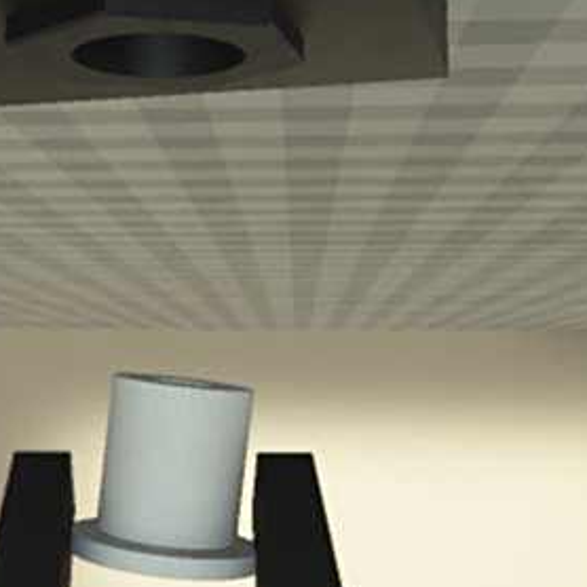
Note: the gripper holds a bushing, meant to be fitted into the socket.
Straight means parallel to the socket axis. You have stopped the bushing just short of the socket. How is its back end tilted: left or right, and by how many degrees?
Left, 6°
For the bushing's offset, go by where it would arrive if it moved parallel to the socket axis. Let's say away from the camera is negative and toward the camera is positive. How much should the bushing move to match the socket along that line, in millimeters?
+15 mm
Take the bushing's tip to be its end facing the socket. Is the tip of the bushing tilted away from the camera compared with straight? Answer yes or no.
no
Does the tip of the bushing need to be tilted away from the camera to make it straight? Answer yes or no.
yes
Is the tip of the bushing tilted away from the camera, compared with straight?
No
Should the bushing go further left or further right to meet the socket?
left
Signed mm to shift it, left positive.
3 mm
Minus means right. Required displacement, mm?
3 mm
